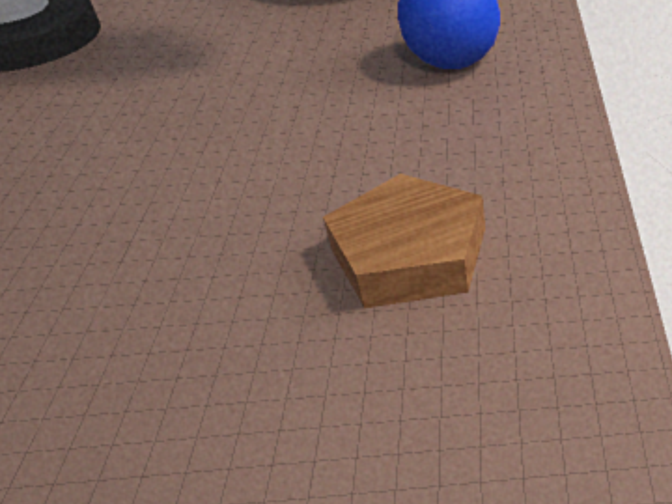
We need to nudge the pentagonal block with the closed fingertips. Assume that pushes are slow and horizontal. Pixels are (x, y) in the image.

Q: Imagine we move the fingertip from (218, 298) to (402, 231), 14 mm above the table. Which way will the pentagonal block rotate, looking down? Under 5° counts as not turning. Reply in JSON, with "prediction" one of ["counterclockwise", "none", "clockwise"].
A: {"prediction": "none"}
